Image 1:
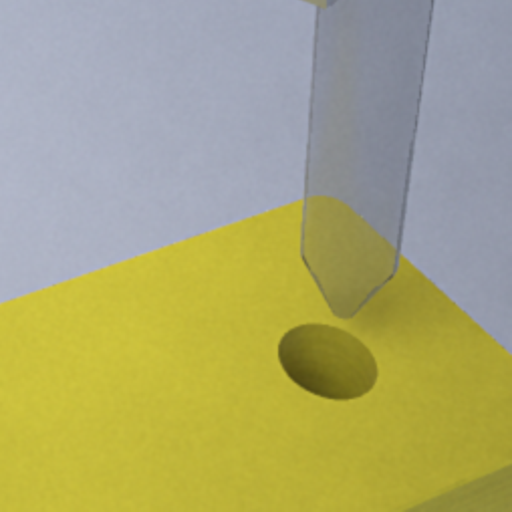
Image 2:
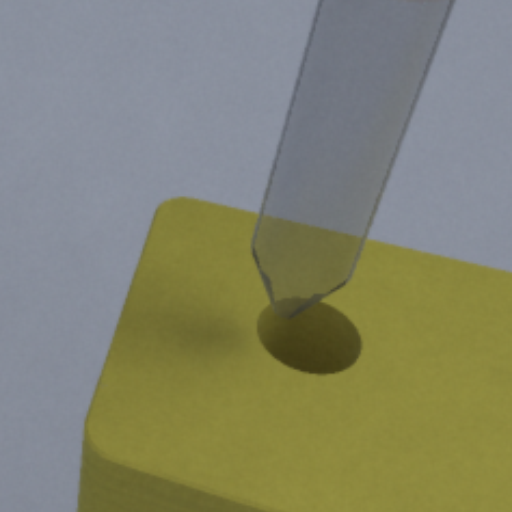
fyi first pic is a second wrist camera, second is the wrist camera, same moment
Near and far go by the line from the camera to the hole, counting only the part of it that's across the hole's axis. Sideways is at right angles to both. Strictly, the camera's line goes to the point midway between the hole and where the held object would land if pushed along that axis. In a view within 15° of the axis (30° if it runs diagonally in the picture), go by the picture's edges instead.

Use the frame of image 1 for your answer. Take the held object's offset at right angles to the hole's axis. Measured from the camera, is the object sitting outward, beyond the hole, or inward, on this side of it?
Outward
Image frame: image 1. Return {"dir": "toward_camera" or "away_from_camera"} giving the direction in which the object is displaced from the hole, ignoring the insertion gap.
{"dir": "away_from_camera"}
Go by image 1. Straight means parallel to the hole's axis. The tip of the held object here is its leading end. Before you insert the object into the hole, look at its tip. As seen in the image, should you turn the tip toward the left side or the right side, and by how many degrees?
The left side, 5 degrees
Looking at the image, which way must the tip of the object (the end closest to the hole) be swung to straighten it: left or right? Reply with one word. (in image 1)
left
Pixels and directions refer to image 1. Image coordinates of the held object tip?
[343, 310]
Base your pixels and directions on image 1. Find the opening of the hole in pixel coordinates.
[327, 360]
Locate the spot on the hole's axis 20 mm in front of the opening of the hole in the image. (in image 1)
[358, 231]
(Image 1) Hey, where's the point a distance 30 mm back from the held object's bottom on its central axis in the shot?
[364, 91]
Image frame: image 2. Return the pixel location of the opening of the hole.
[308, 334]
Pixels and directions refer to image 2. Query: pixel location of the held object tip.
[284, 308]
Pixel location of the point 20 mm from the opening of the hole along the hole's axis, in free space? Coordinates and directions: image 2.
[342, 191]
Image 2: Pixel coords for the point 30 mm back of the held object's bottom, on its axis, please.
[356, 89]
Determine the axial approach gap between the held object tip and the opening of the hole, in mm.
5 mm
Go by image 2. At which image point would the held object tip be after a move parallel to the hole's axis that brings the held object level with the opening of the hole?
[277, 340]
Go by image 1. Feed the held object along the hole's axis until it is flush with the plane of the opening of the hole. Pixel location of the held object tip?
[336, 339]
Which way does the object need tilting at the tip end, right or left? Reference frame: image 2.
Right
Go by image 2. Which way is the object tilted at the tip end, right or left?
Left
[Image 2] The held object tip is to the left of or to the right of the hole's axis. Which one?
Left
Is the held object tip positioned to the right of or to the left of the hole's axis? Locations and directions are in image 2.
Left
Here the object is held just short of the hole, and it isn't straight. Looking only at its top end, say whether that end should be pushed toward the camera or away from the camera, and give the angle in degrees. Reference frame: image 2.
Away from the camera, 4°
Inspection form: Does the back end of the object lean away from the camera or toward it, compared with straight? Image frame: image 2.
The back end leans 4° toward the camera.
